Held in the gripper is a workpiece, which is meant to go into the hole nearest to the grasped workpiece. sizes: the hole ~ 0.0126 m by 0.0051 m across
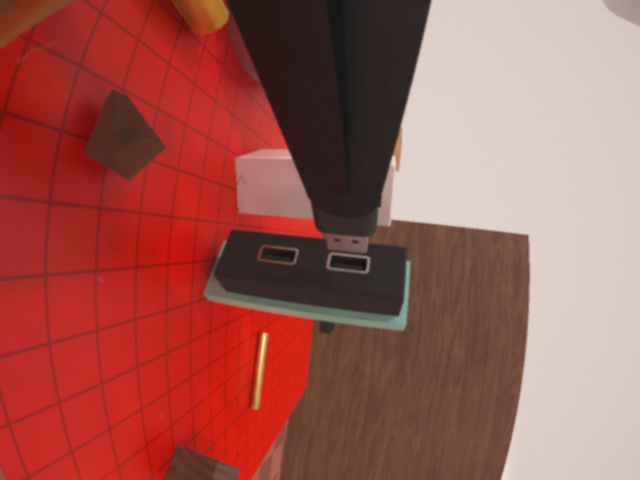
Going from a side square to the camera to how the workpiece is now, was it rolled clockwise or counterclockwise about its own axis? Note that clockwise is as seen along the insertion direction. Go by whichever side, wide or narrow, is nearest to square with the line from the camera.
Clockwise
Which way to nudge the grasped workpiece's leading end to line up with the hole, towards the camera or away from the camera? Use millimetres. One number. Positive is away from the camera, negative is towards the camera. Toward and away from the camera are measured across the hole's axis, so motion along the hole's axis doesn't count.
0
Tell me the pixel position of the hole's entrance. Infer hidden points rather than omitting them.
(348, 262)
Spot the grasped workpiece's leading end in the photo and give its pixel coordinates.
(347, 245)
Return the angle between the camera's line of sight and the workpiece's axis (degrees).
34
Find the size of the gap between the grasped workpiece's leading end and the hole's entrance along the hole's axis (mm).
10
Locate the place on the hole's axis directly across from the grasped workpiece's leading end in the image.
(347, 245)
